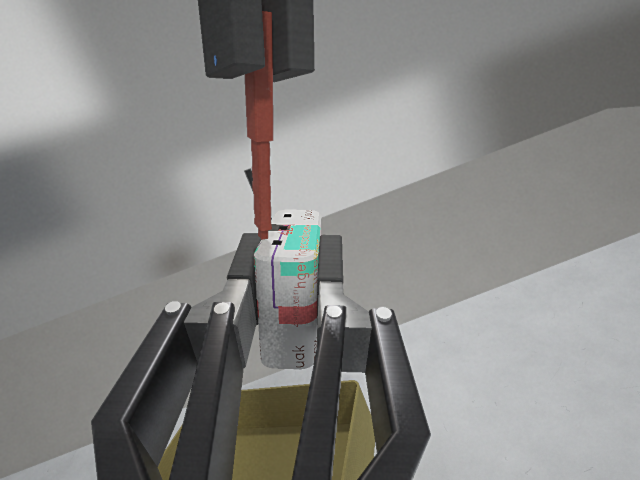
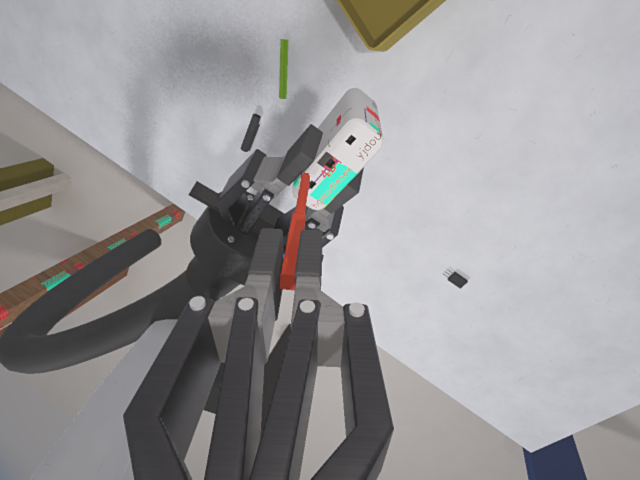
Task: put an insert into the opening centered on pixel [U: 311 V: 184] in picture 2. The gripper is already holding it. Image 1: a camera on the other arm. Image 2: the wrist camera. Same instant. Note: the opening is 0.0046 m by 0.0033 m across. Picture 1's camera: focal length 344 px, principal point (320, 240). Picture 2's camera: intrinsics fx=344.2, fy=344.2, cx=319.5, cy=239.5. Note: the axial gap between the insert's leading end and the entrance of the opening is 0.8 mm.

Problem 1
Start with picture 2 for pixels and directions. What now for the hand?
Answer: Tilt the insert's rear end 5° nearer to the camera, pivoting on its tip. Roll it 30° clockwise, as seen from its rear end. Shift the insert 3.6 mm to the right and 5.5 mm further from the camera. Then guide it straight in.

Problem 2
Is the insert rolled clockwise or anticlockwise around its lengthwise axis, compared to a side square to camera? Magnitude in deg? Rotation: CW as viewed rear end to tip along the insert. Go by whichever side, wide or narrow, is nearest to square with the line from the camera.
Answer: Can't tell exactly from this view: somewhere between 1° clockwise and 37° anticlockwise. A closer look or another angle would help.

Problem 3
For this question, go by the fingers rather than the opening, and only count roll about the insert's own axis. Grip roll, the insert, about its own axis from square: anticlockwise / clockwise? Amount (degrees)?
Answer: Can't tell exactly from this view: probably between 31° clockwise and 7° anticlockwise. A closer look or another angle would help.
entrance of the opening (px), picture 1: (277, 242)
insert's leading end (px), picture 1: (263, 237)
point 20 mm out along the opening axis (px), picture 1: (275, 190)
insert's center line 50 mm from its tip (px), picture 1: (258, 96)
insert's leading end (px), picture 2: (306, 175)
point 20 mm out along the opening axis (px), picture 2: (308, 205)
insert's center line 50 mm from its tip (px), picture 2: (295, 241)
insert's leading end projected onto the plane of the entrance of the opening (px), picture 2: (306, 175)
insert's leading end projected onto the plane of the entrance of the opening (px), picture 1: (263, 239)

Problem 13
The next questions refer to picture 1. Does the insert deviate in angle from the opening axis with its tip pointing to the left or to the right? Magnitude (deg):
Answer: left, 1°

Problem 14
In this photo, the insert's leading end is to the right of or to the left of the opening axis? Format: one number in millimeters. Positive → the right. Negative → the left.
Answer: -5.2

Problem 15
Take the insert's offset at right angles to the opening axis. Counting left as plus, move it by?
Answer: -5.2 mm

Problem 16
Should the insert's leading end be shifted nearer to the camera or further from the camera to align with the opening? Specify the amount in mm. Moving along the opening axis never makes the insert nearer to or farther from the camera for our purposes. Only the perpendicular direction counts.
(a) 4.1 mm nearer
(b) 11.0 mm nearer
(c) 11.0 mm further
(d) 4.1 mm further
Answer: a

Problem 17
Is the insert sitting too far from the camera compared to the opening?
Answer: Yes
